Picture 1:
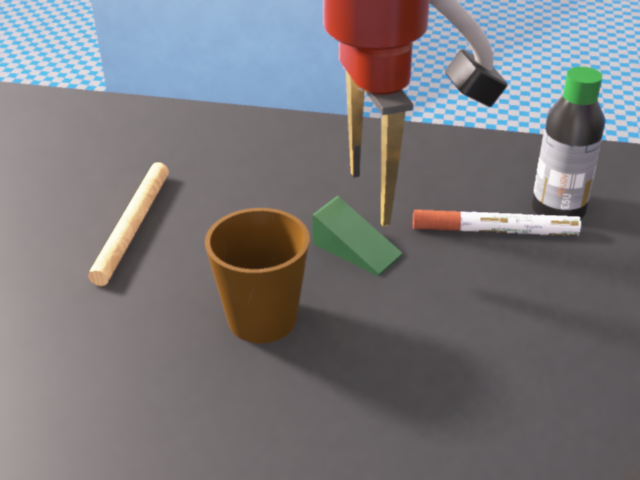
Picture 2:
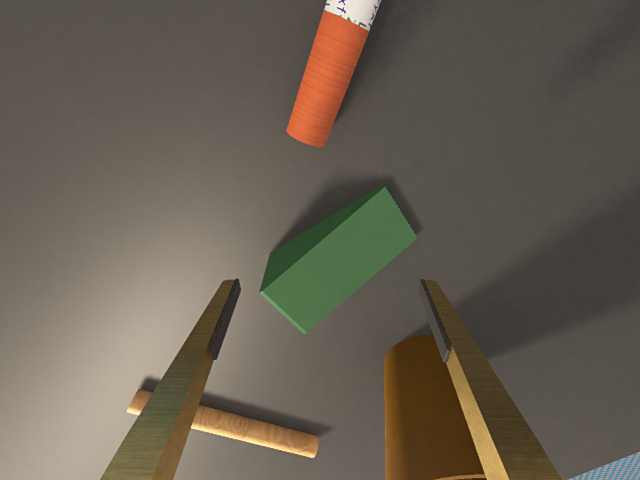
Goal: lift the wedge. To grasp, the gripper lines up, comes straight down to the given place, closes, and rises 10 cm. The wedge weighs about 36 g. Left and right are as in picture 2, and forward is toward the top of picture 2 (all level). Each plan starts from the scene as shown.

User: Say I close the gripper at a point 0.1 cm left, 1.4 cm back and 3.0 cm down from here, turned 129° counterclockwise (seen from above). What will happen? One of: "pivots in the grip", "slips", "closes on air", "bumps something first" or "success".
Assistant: success

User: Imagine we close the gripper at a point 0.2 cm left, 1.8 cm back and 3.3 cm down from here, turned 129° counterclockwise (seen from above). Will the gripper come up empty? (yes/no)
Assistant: no

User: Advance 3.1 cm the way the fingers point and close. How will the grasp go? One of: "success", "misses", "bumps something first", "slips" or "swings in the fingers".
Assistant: slips

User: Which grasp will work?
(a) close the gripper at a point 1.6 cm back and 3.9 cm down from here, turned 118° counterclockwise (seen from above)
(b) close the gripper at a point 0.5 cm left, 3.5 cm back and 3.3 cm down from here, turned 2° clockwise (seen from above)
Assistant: (a)

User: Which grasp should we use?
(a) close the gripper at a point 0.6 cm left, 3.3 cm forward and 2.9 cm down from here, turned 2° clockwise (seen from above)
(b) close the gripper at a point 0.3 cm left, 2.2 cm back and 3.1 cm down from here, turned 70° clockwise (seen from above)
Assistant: (b)

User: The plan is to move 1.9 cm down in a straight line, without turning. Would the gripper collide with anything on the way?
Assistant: No

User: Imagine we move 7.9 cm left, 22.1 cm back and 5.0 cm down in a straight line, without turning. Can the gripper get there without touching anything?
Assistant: No

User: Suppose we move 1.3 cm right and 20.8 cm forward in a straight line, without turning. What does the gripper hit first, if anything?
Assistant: The bottle
